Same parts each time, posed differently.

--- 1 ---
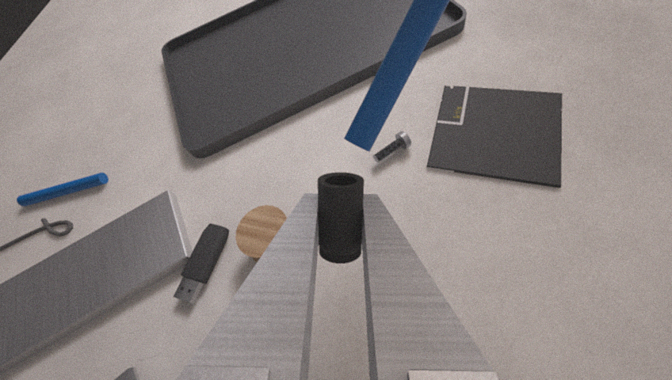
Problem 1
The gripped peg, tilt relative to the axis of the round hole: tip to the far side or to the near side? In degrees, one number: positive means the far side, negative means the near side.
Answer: -9
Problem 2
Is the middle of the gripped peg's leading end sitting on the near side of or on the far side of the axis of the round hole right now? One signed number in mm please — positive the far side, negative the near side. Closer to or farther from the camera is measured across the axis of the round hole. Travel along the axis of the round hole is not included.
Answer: -5.0
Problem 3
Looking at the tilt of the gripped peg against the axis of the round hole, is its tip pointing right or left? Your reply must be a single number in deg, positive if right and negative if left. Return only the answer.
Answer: -26
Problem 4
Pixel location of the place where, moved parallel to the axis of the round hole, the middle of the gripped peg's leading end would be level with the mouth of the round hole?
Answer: [355, 185]

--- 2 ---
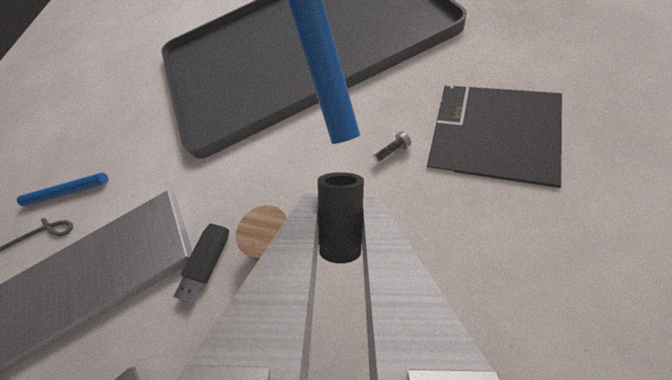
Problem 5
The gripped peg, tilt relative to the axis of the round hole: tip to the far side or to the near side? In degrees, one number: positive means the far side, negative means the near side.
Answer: -5
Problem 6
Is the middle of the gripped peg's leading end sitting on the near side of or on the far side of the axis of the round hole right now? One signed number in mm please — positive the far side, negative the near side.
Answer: -7.2
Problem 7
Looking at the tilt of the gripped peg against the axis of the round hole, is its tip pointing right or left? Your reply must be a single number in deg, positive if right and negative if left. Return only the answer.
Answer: 17
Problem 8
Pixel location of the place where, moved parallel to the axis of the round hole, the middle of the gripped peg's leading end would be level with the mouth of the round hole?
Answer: [345, 187]

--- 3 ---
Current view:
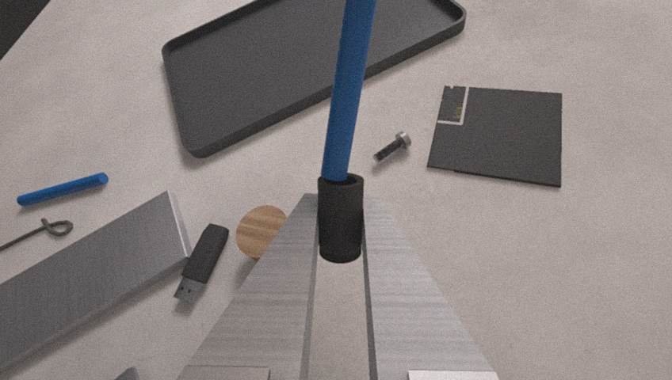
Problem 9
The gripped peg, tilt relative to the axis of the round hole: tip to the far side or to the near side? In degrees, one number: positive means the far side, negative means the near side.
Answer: -2
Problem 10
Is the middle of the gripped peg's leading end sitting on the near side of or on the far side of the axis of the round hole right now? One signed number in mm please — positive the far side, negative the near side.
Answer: 1.0
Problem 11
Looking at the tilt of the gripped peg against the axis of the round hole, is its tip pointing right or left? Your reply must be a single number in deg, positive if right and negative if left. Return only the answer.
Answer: -9
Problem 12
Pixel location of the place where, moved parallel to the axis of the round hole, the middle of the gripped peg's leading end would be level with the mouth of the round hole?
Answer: [333, 178]
